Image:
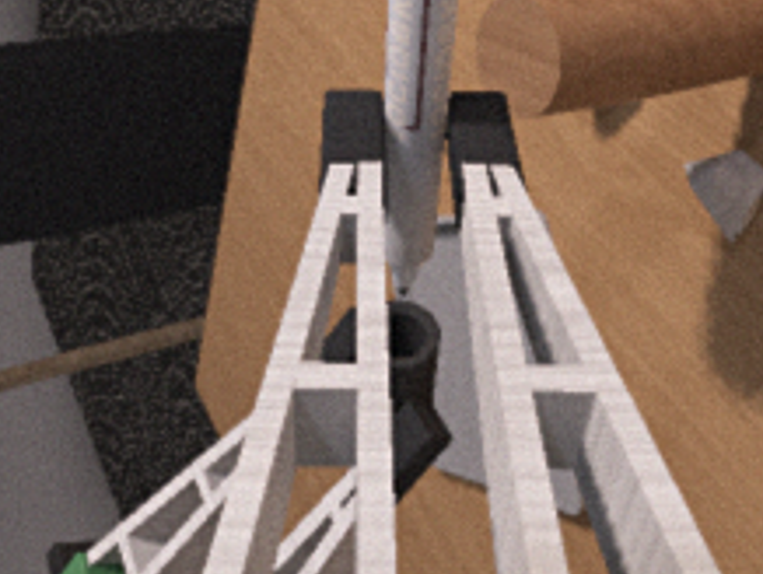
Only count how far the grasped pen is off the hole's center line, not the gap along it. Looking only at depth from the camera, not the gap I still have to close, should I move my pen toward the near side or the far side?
Toward the far side.
